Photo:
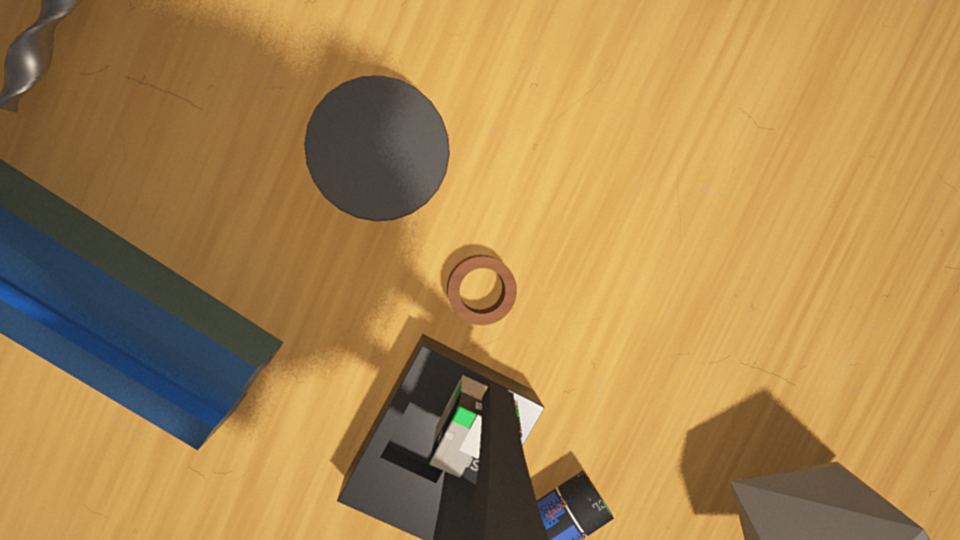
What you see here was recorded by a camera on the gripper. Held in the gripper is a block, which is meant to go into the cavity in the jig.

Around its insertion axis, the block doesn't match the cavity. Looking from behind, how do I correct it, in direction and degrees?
Clockwise by 3°
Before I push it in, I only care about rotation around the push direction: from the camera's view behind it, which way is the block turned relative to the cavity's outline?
Counterclockwise
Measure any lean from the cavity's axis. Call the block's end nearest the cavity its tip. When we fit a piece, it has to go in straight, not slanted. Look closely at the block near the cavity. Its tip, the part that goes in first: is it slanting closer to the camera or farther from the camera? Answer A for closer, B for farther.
A
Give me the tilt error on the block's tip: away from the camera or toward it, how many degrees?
Toward the camera, 4°
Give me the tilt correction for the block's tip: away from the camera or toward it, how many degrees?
Away from the camera, 4°
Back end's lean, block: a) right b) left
b
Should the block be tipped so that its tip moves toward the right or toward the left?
Its tip should move toward the left.
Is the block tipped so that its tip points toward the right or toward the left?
Its tip points toward the right.
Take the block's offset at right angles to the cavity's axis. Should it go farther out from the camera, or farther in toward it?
Farther out from the camera, 9 mm.
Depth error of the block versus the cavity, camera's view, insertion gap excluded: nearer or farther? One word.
nearer
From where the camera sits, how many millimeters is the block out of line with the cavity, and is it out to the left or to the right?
18 mm, to the right
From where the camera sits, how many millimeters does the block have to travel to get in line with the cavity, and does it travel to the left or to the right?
18 mm, to the left
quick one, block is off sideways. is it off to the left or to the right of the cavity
to the right
